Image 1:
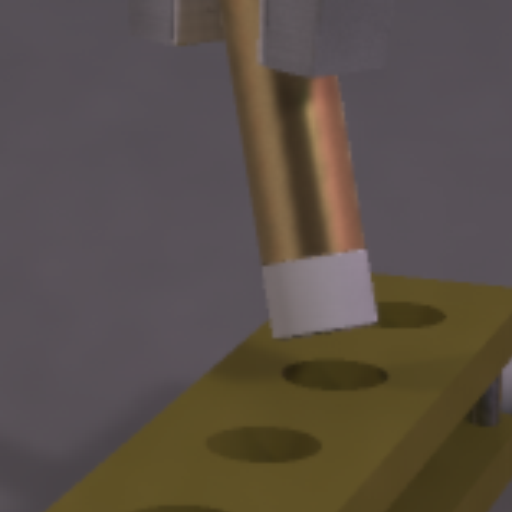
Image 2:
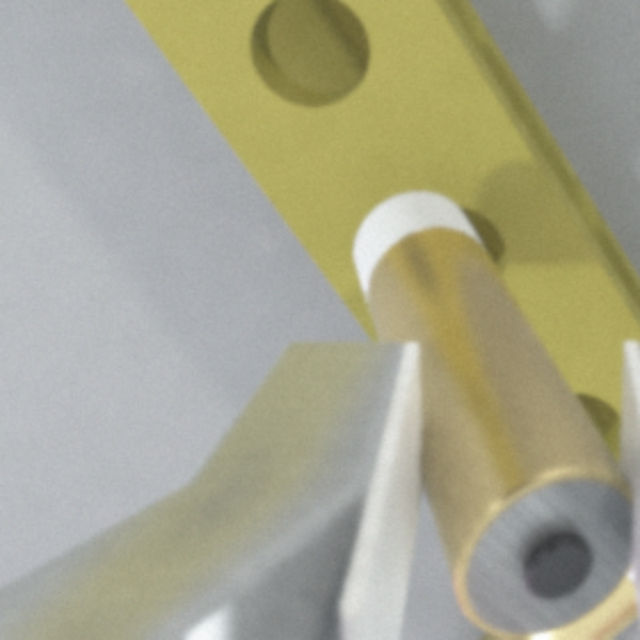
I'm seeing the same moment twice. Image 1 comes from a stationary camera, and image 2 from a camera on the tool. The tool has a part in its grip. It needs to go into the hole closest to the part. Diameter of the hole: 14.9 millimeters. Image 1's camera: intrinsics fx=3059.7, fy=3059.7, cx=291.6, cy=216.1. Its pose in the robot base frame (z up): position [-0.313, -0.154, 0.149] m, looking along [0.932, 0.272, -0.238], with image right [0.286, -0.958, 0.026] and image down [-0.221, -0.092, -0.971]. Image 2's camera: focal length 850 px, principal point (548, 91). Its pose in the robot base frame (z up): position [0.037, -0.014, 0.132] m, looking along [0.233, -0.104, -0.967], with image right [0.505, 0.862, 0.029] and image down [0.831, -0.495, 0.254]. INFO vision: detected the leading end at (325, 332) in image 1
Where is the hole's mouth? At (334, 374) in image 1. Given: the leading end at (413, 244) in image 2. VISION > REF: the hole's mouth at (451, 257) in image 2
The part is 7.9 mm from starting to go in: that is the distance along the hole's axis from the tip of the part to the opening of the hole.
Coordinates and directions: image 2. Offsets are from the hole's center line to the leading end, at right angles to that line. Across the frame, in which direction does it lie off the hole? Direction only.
left

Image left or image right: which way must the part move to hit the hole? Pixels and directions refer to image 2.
Image right

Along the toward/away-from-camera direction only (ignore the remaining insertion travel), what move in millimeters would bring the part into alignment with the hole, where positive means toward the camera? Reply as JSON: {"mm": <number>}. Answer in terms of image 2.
{"mm": -4}

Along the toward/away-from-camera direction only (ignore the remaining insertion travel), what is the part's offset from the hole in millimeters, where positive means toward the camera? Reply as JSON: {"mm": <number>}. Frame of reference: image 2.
{"mm": 4}

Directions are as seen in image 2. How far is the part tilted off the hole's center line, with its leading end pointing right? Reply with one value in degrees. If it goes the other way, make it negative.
-18

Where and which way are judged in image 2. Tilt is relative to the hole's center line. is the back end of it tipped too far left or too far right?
right
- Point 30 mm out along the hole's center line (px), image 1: (341, 161)
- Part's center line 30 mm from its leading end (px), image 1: (290, 112)
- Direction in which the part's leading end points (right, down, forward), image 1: [0.16, 0.99, -0.02]
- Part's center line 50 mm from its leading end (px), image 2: (555, 558)
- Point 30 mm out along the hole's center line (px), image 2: (426, 391)
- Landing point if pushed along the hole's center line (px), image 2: (420, 219)
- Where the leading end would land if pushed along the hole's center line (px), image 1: (324, 388)
